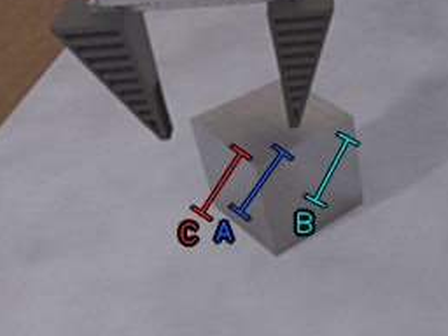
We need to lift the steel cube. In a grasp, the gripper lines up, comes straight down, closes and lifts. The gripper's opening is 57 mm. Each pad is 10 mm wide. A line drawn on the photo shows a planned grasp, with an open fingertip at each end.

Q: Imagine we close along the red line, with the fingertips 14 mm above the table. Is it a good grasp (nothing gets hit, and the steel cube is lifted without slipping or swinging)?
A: No.
